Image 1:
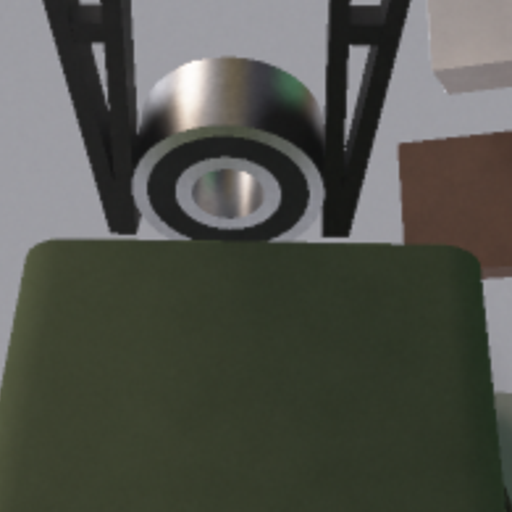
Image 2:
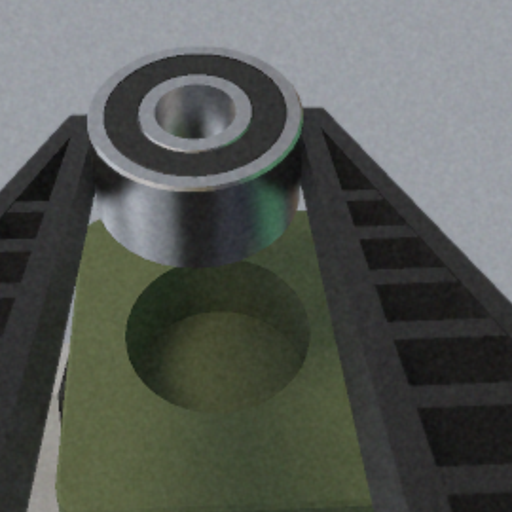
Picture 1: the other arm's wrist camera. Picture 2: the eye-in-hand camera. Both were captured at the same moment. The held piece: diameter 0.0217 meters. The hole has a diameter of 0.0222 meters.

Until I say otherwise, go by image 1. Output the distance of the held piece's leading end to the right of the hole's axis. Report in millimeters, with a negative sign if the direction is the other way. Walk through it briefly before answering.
Leading end at x=228, y=194, hole at x=232, y=378
Gap along the axis ≈ 24.5 mm
Pushed straight in, it lands at x=216, y=377
Its miss has a component of 16.2 px to the left
Scale that way ≈ 9.94 px/mm
Offset = 16.2 / 9.94 = 1.6 mm
Final answer: -1.6
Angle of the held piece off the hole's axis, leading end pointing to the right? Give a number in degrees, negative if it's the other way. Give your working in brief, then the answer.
Leading end at x=228, y=194
10 mm back along its center line: x=232, y=131
If it were straight, that would be at x=232, y=131
The difference has a component of 0.0 px to the left
At about 8.47 px/mm, that's 0.0 / 8.47 = 0.0 mm
Its back end leans asin(0.0 / 10) = 0° that way
Final answer: 0
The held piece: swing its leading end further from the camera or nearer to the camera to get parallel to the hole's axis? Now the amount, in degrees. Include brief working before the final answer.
Leading end at x=228, y=194
10 mm back along its center line: x=232, y=131
If it were straight, that would be at x=232, y=131
The difference has a component of 0.0 px further from the camera
At about 6.11 px/mm, that's 0.0 / 6.11 = 0.0 mm
Its back end leans asin(0.0 / 10) = 0° that way
Final answer: 0°
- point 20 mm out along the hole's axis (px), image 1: x=240, y=226
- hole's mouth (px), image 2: x=217, y=330
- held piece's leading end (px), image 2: x=198, y=187
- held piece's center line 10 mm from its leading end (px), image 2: x=195, y=117
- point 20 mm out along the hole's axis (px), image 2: x=214, y=214
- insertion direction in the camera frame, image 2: [0.01, 0.81, 0.58]
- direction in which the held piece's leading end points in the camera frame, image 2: [0.01, 0.81, 0.58]
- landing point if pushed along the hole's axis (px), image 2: x=204, y=332
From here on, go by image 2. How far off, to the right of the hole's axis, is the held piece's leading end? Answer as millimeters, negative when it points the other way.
-1.6
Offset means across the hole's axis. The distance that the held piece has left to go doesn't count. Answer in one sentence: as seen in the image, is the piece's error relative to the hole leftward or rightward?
Its error is leftward.
